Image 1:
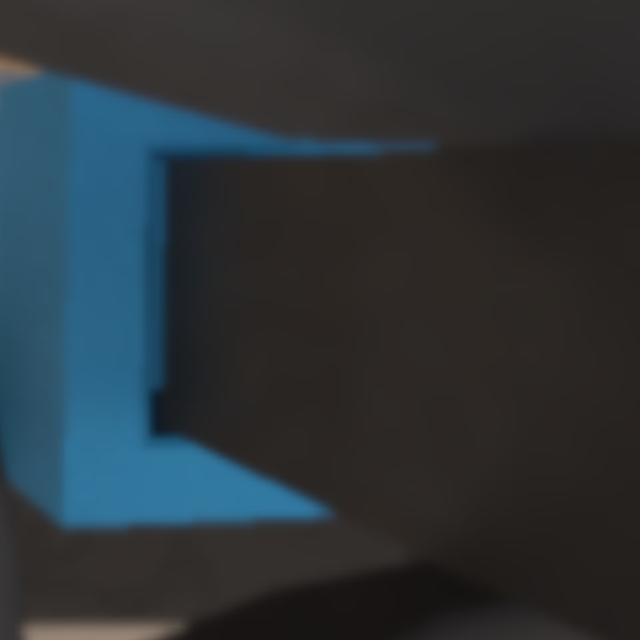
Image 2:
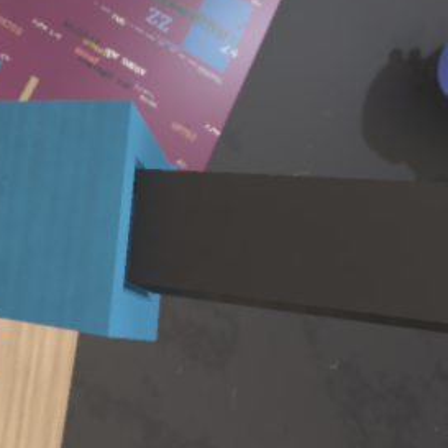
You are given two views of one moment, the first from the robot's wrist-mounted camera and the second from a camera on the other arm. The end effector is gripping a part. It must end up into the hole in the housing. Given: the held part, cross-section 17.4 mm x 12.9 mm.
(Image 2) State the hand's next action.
It's lined up and straight, so push it straight in.
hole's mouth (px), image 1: [259, 294]
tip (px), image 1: [259, 294]
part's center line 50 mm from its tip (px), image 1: [552, 348]
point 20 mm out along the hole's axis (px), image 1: [349, 310]
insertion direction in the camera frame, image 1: [-0.38, 0.01, 0.93]
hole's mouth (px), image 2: [145, 235]
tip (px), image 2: [146, 235]
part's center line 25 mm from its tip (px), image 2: [394, 259]
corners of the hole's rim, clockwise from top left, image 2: [136, 161], [162, 194], [152, 298], [124, 286]
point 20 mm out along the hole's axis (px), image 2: [336, 253]
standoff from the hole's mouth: 0.1 mm
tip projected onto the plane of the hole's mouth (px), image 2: [145, 235]
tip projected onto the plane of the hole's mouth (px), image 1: [259, 294]
